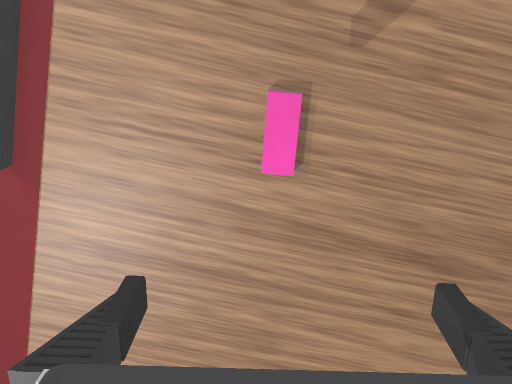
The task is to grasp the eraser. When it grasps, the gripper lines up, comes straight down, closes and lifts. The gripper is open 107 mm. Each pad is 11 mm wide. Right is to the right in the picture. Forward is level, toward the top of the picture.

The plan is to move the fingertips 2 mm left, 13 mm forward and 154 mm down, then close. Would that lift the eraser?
Yes

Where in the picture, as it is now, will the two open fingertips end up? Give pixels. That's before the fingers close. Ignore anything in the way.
(198, 157) and (355, 160)

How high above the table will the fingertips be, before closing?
7 mm

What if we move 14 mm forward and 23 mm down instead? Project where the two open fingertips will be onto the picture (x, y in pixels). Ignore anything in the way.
(158, 233) and (418, 238)

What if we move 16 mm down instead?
(156, 271) and (419, 278)
